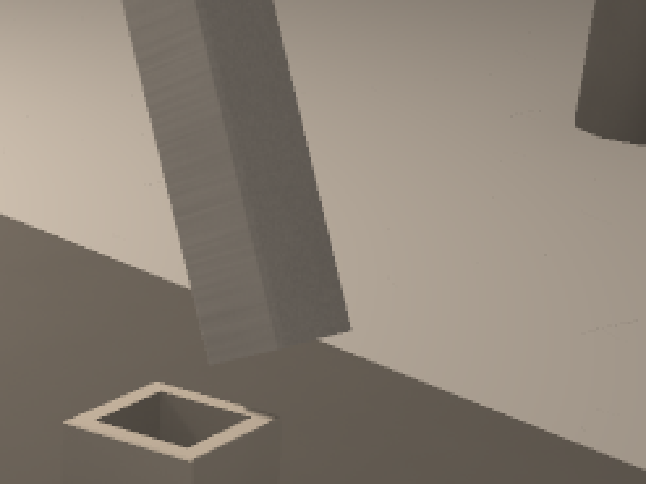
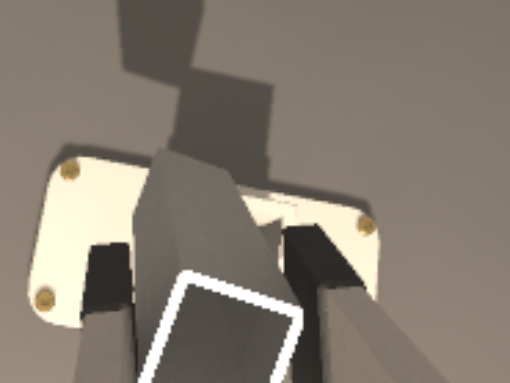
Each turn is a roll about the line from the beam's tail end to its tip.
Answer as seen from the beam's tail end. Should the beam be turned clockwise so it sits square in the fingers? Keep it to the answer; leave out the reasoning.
no
